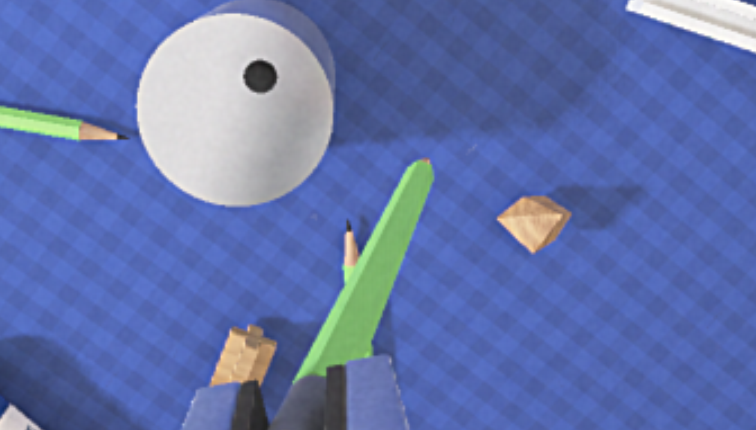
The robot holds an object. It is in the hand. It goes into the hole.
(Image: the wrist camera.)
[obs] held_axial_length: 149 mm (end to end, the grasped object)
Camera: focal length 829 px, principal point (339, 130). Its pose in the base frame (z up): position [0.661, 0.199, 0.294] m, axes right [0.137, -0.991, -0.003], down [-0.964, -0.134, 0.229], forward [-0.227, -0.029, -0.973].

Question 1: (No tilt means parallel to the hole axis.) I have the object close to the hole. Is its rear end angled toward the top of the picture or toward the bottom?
Top
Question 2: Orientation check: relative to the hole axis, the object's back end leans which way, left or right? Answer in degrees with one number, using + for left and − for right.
+11.6
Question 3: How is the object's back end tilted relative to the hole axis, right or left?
Left
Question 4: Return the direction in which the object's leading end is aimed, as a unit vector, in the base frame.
[0.00, -0.20, -0.98]
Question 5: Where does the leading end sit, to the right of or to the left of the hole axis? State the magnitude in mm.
47.1 mm right
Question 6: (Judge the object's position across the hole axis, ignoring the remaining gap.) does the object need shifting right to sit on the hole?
no
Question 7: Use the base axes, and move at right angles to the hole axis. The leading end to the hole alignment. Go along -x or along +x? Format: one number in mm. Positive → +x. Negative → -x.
+15.3
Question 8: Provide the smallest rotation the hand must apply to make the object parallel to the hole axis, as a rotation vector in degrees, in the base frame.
[12, 0, 0]
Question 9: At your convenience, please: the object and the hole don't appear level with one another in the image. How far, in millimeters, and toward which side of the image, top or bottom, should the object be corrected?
Toward the top, 21.9 mm
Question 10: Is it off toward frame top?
No
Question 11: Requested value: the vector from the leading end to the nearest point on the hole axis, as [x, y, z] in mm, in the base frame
[15.3, 49.6, 0.0]
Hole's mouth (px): (260, 76)
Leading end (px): (427, 158)
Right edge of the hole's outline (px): (277, 76)
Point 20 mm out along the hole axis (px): (253, 89)
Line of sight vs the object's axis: 14.3°
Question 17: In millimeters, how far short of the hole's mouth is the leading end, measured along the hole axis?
Can't tell exactly when looking along the axis: roughly 4 to 29 mm. A side view would help.
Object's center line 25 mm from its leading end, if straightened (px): (437, 184)
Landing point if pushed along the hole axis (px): (425, 151)
